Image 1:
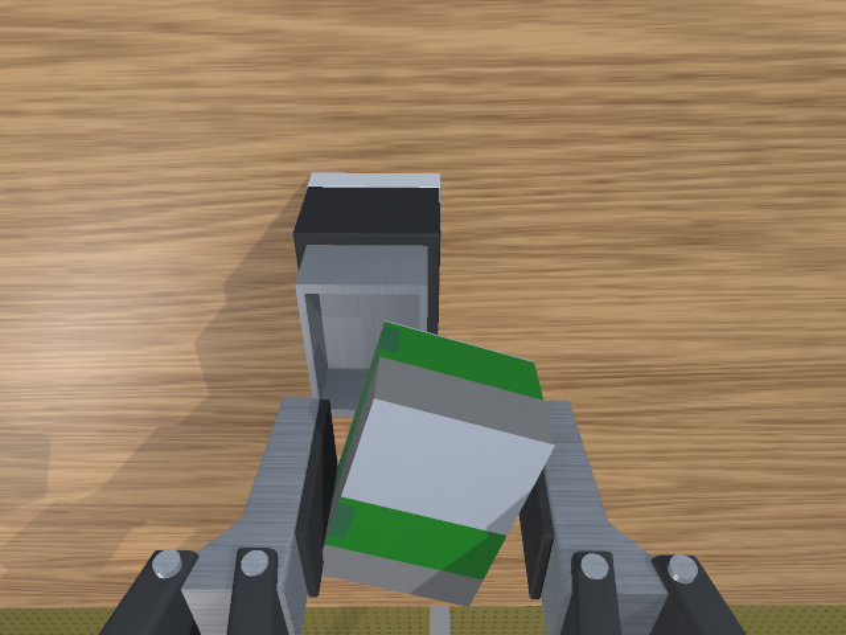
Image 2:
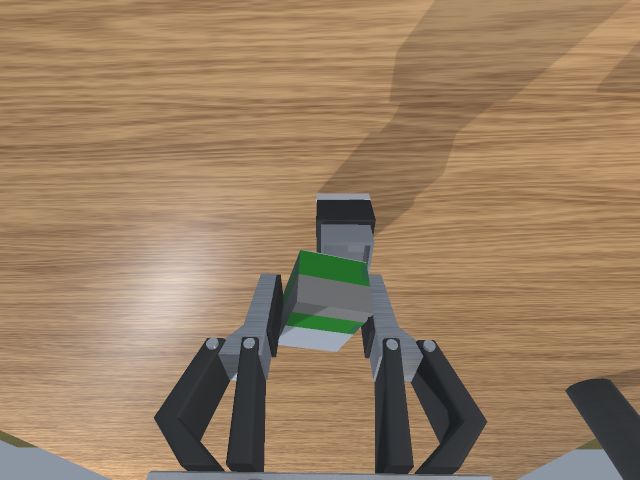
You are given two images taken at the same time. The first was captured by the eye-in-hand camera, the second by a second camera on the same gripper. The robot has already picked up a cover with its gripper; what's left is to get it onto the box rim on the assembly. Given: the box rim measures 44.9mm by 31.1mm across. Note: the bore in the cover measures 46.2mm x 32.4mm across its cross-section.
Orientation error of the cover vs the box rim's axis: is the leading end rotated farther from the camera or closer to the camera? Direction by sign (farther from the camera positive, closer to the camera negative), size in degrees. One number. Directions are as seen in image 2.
-9

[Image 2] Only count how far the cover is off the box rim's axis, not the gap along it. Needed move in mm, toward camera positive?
-7.7 mm

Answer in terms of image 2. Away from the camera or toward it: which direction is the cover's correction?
Away from the camera.

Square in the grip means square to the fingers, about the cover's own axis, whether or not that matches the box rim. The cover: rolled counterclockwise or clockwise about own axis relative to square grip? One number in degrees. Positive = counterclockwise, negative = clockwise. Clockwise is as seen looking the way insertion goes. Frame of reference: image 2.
-17

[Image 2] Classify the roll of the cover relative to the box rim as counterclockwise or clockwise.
Clockwise

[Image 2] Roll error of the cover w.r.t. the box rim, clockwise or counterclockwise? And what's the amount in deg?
Clockwise, 17°

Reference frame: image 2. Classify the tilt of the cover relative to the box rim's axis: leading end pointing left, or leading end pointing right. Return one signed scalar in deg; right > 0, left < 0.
0

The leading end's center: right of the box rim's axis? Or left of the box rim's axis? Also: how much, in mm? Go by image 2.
Left, 15.4 mm
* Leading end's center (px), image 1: (427, 423)
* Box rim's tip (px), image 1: (366, 356)
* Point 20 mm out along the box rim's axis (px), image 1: (359, 414)
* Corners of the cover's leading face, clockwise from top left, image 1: (384, 319), (533, 360), (463, 509), (333, 478)
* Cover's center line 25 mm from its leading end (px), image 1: (426, 499)
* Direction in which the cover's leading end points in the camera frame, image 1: [0.01, -0.49, 0.87]
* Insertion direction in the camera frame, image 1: [0.01, -0.62, 0.78]
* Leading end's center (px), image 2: (320, 281)
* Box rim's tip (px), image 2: (345, 269)
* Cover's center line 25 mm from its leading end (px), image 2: (320, 322)
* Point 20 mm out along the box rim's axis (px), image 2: (347, 294)
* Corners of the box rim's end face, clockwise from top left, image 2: (321, 241), (374, 242), (365, 293), (320, 292)
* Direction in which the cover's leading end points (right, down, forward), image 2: [0.00, -0.74, 0.67]
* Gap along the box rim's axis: 16.6 mm
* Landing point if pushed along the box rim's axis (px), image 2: (320, 261)
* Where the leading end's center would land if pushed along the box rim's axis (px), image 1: (427, 375)
